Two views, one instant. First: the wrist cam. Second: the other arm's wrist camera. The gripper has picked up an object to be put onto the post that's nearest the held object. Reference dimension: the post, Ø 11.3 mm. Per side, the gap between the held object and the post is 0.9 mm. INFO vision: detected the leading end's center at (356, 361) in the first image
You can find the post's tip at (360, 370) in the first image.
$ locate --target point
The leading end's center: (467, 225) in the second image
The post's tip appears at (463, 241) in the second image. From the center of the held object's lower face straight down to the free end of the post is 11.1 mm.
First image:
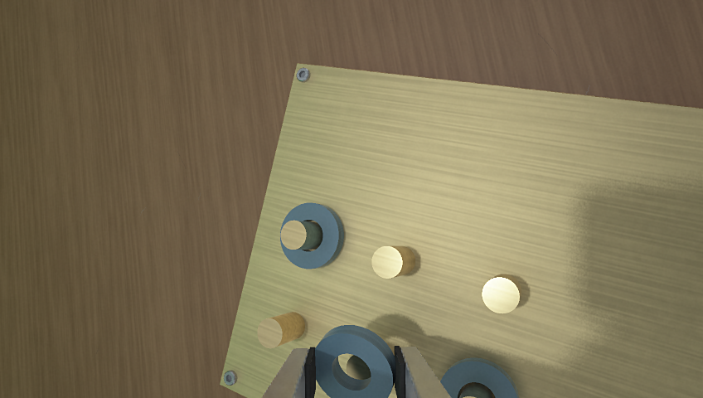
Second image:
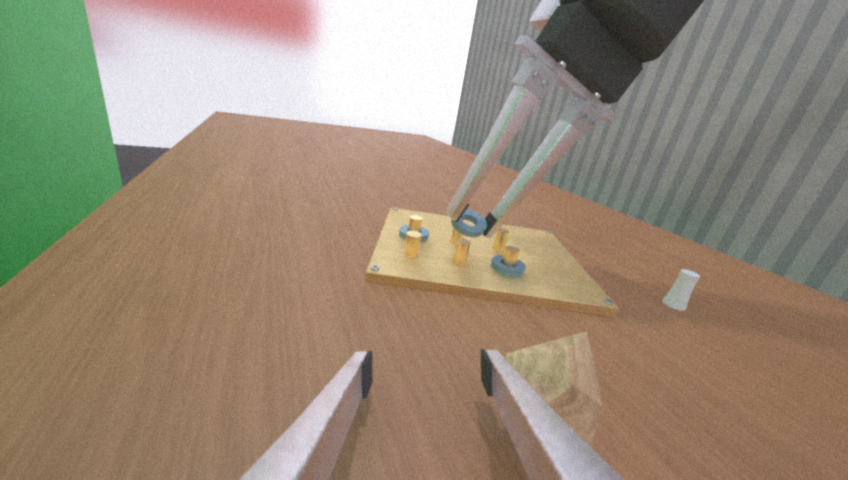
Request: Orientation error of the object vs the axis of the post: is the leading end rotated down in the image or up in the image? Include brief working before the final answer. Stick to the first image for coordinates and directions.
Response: Leading end at (356, 361)
10 mm back along its center line: (346, 381)
If it were straight, that would be at (344, 369)
The difference has a component of 11.7 px down in the image
At about 3.38 px/mm, that's 11.7 / 3.38 = 3.5 mm
Its rear end leans asin(3.5 / 10) = 20° that way, so its leading end points up in the image
Answer: up
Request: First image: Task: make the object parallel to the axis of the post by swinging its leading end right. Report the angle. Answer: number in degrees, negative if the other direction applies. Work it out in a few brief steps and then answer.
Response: Leading end at (356, 361)
10 mm back along its center line: (346, 381)
If it were straight, that would be at (344, 369)
The difference has a component of 0.8 px right
At about 3.02 px/mm, that's 0.8 / 3.02 = 0.3 mm
Its rear end leans asin(0.3 / 10) = 2° that way, so its leading end points left
Answer: 2
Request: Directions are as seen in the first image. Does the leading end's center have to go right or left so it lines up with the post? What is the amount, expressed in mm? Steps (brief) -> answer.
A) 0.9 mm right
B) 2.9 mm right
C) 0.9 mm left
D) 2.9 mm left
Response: Leading end at (356, 361), post at (360, 370)
Gap along the axis ≈ 11.1 mm
Pushed straight on, it lands at (368, 354)
Its miss has a component of 7.9 px right
Scale that way ≈ 2.69 px/mm
Offset = 7.9 / 2.69 = 2.9 mm
Answer: D
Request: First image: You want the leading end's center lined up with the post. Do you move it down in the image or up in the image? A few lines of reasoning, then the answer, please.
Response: Leading end at (356, 361), post at (360, 370)
Gap along the axis ≈ 11.1 mm
Pushed straight on, it lands at (368, 354)
Its miss has a component of 16.7 px up in the image
Scale that way ≈ 2.95 px/mm
Offset = 16.7 / 2.95 = 5.7 mm
Answer: down
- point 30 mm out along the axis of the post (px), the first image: (323, 396)
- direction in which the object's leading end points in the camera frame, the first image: [0.33, -0.25, 0.91]
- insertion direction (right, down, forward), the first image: [0.38, 0.09, 0.92]
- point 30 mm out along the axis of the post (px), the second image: (471, 204)
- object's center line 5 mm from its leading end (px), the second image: (469, 220)
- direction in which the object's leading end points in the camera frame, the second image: [-0.24, 0.71, 0.66]
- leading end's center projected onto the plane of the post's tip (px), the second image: (464, 238)
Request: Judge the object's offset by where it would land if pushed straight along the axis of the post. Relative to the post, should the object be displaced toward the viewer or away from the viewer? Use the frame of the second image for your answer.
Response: Toward the viewer
